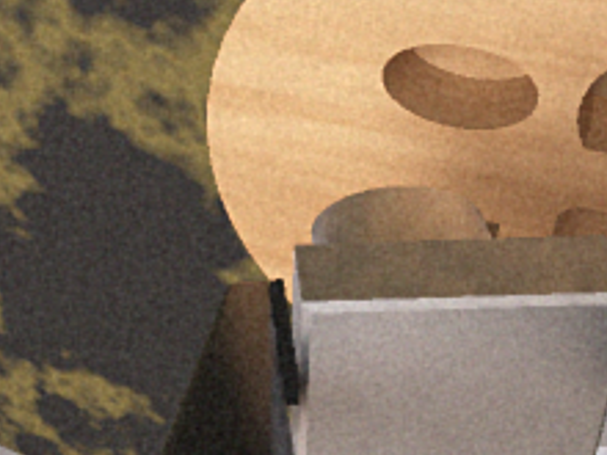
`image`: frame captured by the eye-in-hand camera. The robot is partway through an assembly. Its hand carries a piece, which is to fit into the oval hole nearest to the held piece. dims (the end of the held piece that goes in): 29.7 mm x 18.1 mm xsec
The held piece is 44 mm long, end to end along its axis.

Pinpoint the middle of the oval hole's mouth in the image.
(457, 87)
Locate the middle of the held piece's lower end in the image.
(397, 229)
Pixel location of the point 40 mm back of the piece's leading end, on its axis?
(447, 398)
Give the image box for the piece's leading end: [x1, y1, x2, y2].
[311, 185, 483, 270]
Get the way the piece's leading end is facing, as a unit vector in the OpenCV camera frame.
[0.01, -0.55, 0.84]
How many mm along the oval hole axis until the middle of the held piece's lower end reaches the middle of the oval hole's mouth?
45 mm
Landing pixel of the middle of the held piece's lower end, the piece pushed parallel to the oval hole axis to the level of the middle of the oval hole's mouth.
(451, 88)
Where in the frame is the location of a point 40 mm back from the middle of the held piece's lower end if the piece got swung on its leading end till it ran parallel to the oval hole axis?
(327, 406)
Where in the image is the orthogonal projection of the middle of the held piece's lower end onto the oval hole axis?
(404, 228)
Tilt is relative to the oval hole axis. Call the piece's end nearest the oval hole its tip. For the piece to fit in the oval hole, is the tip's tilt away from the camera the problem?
Yes
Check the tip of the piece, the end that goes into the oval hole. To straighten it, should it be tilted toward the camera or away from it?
Toward the camera
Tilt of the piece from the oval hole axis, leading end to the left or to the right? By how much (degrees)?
left, 22°
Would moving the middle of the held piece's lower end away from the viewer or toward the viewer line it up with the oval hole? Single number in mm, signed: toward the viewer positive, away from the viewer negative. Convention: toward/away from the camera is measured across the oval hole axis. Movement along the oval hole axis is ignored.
1
